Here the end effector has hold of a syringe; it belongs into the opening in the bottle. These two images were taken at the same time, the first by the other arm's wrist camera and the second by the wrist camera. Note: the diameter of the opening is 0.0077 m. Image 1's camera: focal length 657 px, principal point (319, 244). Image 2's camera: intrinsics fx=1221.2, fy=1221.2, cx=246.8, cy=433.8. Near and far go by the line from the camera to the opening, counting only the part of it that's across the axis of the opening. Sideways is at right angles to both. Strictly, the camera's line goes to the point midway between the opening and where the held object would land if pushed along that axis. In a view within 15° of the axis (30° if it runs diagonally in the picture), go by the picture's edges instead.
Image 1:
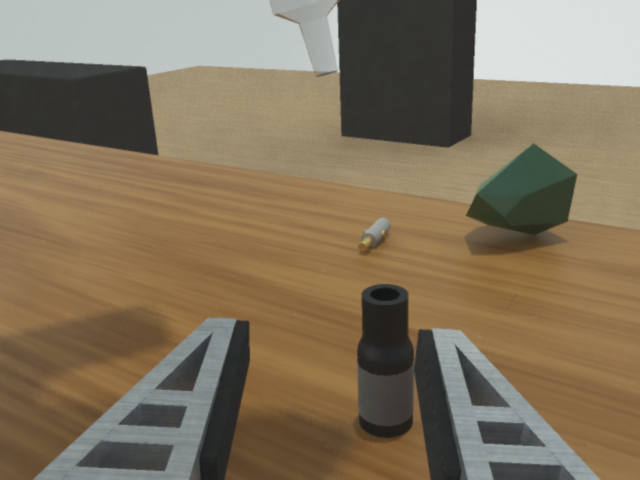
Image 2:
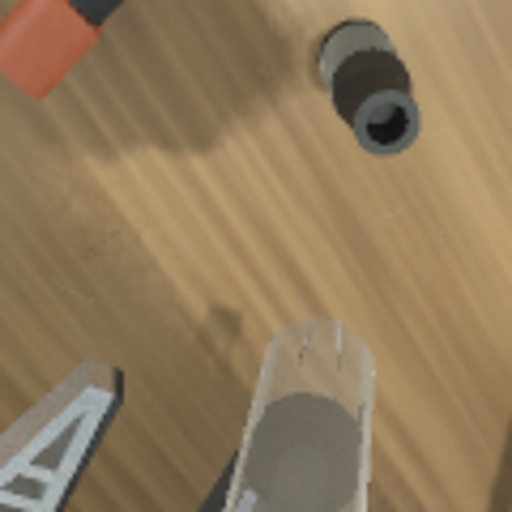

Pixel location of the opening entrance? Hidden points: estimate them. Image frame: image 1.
(384, 294)

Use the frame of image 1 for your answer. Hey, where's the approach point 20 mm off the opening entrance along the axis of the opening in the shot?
(384, 222)

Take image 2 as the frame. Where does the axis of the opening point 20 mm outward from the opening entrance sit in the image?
(407, 166)

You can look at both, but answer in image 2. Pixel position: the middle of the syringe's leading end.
(324, 330)

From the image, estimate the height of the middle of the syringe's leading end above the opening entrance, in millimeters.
58.7 mm

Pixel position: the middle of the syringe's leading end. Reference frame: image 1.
(326, 73)

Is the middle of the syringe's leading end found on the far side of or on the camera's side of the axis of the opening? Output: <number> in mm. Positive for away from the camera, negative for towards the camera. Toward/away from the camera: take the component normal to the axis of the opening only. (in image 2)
1.7

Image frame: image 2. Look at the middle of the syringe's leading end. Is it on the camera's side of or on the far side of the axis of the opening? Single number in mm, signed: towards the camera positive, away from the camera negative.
-1.7

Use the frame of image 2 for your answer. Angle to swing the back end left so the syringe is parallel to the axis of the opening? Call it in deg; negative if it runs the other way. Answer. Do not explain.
-7

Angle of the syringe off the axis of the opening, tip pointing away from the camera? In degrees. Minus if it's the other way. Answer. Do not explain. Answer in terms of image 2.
11

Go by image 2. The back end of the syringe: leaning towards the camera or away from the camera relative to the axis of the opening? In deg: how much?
Towards, 11°

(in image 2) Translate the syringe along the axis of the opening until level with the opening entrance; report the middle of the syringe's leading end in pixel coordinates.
(285, 172)

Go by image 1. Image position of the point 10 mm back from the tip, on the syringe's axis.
(313, 24)

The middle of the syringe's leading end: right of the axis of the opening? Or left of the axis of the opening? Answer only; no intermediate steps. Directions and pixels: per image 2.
Left

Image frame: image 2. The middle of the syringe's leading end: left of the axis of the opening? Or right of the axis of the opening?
Left

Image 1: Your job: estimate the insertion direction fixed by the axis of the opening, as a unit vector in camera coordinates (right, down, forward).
[0.04, 0.92, 0.38]

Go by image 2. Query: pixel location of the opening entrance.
(387, 123)

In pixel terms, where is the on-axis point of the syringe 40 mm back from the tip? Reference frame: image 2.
(303, 463)

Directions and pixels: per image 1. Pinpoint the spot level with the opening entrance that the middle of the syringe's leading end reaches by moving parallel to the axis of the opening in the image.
(336, 325)
